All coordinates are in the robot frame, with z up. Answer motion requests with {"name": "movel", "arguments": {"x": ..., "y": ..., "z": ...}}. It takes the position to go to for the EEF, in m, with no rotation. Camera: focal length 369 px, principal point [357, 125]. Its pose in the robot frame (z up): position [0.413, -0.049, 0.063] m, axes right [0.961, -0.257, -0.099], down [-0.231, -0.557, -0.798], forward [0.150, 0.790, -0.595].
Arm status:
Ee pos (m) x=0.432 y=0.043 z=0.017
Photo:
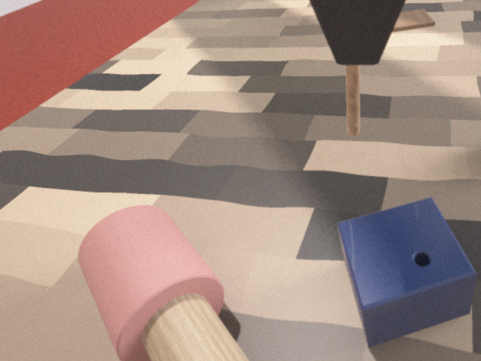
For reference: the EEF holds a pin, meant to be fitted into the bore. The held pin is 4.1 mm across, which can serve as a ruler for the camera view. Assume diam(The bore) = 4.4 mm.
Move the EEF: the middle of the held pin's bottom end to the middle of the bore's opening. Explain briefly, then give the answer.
Now at x=0.432 y=0.043 z=0.017
Move by x=0.008 y=-0.038 z=-0.018
x: 0.432 + 0.008 = 0.440
y: 0.043 - 0.038 = 0.005
z: 0.017 - 0.018 = -0.001
So: {"name": "movel", "arguments": {"x": 0.440, "y": 0.005, "z": -0.001}}
